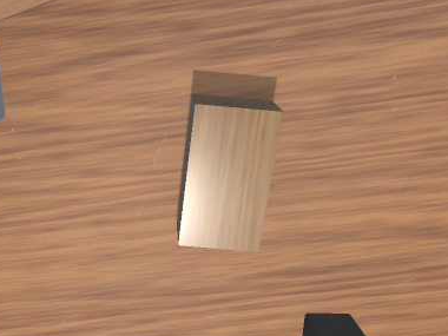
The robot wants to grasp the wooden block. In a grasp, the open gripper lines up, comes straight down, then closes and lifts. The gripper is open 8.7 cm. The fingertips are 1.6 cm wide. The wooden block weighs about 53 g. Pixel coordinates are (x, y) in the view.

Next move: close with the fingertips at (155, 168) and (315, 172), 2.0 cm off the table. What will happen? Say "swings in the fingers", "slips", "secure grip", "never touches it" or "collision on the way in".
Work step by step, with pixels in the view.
Way in: clear.
The fingers overlap it by 0.3 cm from their tips.
Width at the pads: 4.5 cm
Once gripped, the pads press on it head-on.
Weight: about 53 g
Center of mass: (225, 173), 0.6 cm horizontally from the middle of where it's gripped
The pads can hold that.
Answer: secure grip
